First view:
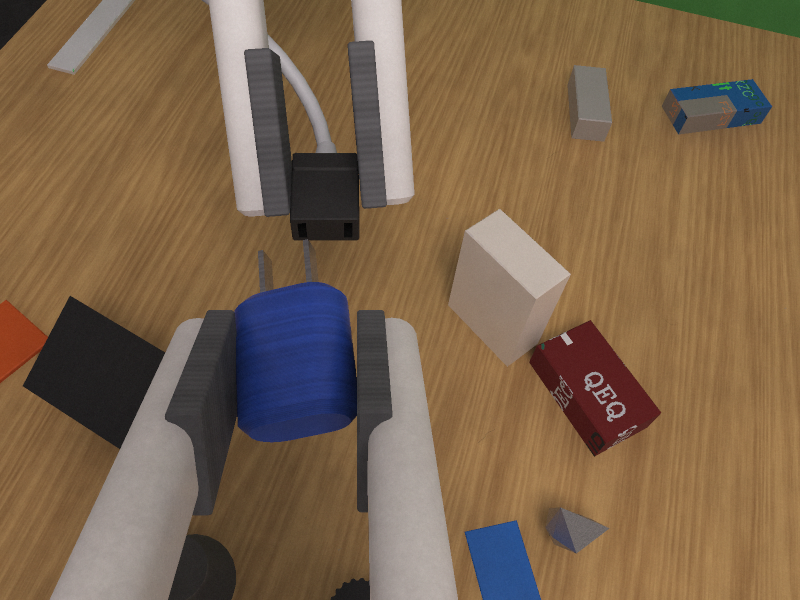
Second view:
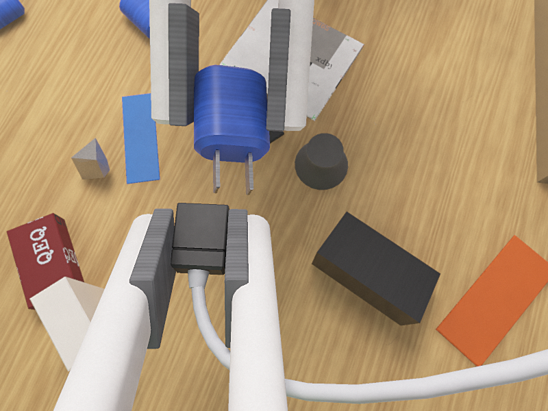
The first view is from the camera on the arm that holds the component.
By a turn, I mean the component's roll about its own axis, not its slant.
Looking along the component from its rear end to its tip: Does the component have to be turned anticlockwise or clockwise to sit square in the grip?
Clockwise
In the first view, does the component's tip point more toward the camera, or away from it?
Away
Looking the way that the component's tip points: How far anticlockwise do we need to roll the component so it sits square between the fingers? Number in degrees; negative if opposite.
-16
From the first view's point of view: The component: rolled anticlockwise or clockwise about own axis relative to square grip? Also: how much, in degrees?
Anticlockwise, 16°
